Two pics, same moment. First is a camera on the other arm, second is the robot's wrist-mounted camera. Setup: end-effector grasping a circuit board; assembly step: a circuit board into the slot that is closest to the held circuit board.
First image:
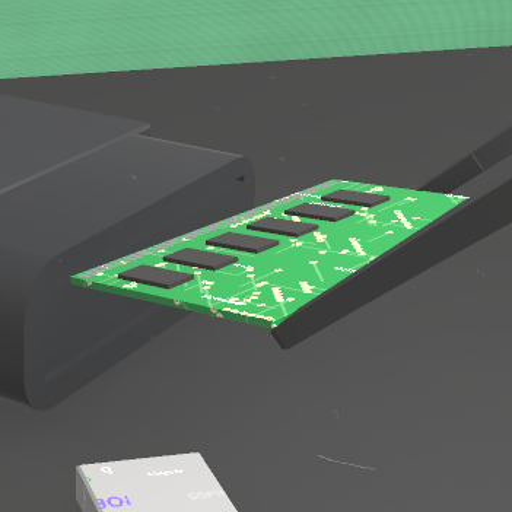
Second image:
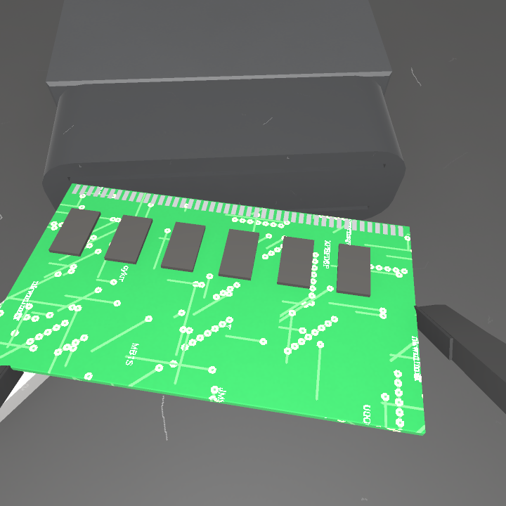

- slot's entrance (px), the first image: [156, 228]
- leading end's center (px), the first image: [213, 226]
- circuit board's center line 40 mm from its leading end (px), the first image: [356, 251]
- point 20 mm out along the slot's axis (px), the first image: [231, 245]
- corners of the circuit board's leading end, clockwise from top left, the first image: [77, 273], [327, 181], [327, 187], [78, 280]
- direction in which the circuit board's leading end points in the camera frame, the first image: [-0.72, -0.17, 0.67]
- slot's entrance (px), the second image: [229, 172]
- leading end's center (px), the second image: [236, 205]
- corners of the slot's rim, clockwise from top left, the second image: [74, 176], [379, 164], [377, 168], [76, 181]
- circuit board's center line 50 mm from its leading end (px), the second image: [194, 378]
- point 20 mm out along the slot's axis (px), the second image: [233, 229]
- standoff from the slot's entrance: 14.4 mm
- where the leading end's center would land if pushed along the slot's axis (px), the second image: [233, 165]
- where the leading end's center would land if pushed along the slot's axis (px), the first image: [159, 214]
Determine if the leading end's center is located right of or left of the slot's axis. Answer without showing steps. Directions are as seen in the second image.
right
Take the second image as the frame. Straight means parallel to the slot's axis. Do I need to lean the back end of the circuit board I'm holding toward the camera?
No.
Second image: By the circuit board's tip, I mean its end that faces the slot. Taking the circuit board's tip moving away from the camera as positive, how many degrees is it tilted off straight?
8°
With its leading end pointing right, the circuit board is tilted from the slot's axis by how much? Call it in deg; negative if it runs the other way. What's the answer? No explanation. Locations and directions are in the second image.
+13
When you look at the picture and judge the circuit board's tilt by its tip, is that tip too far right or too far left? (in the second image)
The tip is too far right.
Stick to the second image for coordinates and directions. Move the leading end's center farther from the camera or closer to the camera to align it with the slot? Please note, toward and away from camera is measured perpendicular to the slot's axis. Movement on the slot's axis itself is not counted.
farther
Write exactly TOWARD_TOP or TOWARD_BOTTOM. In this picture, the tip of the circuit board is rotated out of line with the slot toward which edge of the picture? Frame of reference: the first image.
TOWARD_BOTTOM
